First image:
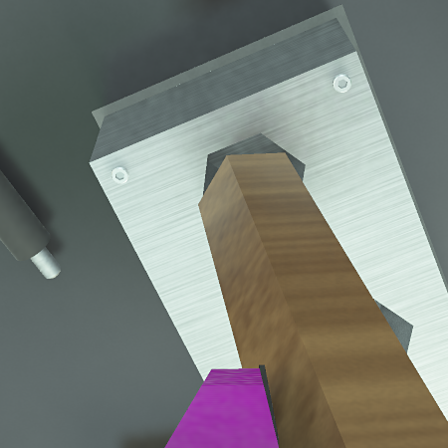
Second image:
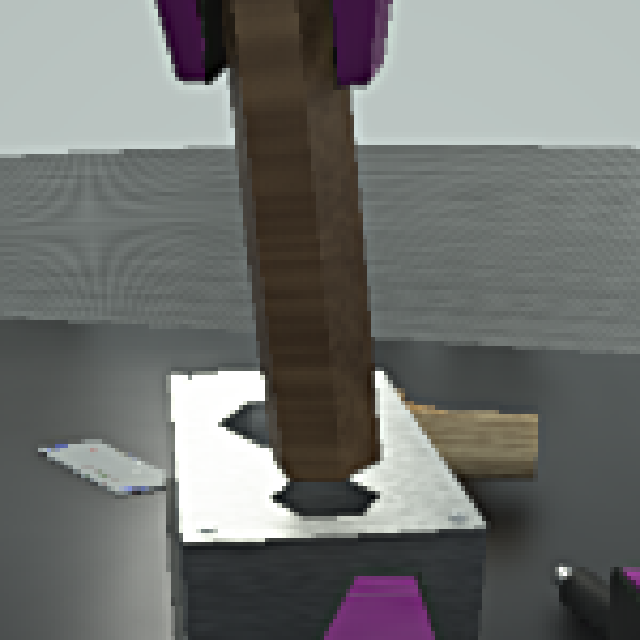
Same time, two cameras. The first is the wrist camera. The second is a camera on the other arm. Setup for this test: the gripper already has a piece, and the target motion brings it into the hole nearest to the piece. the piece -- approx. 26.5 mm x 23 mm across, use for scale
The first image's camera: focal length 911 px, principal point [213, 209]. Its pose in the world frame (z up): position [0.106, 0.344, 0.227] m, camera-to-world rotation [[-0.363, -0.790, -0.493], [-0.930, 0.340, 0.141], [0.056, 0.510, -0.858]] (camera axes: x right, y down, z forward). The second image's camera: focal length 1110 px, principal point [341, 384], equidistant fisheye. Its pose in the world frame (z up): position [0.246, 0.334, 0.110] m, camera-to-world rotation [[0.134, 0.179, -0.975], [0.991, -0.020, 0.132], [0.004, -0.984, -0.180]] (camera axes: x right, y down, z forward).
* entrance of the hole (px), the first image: [253, 185]
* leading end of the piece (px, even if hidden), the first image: [254, 199]
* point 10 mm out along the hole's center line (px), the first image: [255, 202]
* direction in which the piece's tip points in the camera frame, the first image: [-0.11, -0.36, 0.93]
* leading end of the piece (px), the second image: [326, 463]
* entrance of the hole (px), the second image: [325, 496]
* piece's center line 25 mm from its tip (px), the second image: [315, 360]
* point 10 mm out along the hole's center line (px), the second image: [326, 456]
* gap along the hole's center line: 8.4 mm
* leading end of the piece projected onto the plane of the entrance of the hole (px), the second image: [325, 496]
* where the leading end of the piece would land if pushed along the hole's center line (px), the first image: [253, 185]
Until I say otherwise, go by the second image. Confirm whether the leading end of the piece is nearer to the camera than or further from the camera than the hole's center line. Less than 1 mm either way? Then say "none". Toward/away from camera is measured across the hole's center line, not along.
none
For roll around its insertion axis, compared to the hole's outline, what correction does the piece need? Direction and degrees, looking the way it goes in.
Counterclockwise 23°
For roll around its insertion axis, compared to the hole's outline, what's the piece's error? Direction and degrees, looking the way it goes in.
Clockwise 23°
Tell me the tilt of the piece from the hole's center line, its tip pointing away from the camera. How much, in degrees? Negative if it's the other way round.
1
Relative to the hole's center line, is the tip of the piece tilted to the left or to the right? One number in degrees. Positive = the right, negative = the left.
7
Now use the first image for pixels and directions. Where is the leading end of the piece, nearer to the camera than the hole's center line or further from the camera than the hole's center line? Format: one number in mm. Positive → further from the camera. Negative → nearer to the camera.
0.0
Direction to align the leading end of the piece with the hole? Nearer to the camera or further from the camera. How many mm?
0.0 mm
